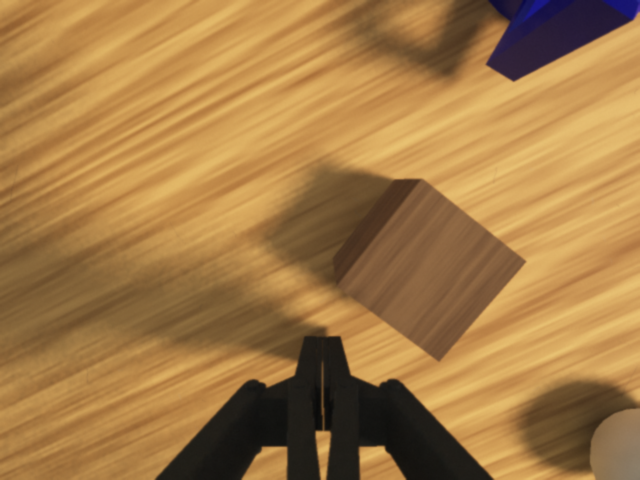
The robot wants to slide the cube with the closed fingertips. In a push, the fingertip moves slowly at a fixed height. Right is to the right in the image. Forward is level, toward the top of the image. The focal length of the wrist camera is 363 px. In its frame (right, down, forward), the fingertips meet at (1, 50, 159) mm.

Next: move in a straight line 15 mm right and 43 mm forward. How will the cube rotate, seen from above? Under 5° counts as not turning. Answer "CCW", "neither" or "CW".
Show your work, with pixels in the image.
The push goes from (322, 354) to (359, 257).
In the image, it goes mostly up.
The center of mass is at (414, 259). Projected to the push's height, it's at (405, 252).
The push's line passes left of the center of mass.
Pushing up, left of the center of mass, turns it clockwise.
Answer: CW

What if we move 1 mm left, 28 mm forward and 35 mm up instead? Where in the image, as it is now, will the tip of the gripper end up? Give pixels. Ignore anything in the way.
(321, 325)

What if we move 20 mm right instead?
(368, 354)
